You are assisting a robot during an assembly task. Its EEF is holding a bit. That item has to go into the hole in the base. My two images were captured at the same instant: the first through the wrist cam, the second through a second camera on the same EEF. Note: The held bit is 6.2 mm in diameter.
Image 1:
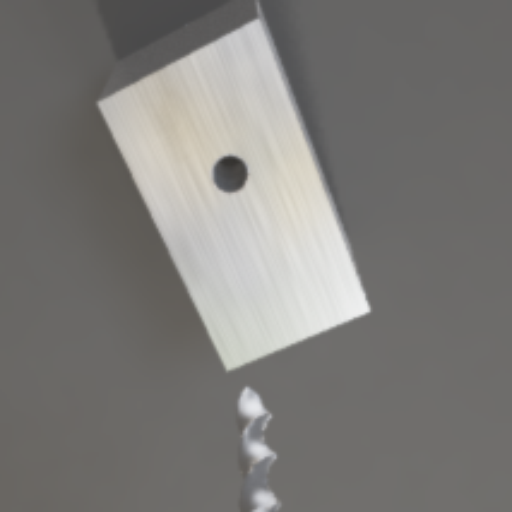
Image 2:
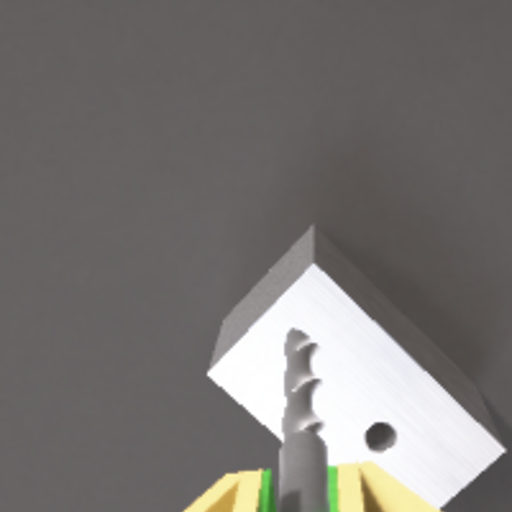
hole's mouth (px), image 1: (230, 175)
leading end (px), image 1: (253, 402)
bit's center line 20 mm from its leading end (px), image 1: (256, 453)
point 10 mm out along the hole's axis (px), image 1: (230, 190)
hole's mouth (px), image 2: (380, 437)
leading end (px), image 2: (302, 340)
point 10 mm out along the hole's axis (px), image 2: (384, 457)
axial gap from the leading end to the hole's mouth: 26.6 mm
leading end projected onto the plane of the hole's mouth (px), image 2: (303, 301)
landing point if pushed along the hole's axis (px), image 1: (250, 343)
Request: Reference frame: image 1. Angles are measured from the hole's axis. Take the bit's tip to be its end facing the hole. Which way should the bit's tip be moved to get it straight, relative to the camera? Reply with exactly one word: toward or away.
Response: toward
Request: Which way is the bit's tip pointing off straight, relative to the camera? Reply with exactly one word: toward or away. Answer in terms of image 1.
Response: away
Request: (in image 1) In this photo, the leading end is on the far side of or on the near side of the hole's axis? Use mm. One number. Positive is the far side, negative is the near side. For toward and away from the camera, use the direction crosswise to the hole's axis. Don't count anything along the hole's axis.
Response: 32.8
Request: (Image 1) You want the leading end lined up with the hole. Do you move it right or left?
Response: left
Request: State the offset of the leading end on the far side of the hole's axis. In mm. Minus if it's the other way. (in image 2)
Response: -30.4
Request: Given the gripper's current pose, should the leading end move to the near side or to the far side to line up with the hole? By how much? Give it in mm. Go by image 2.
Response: 30.4 mm to the far side
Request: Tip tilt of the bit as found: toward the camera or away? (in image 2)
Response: As found, the tip is tilted 3° toward the camera.
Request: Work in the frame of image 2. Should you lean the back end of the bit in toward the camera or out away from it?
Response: toward
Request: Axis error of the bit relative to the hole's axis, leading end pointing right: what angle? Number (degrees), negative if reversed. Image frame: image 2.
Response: 0
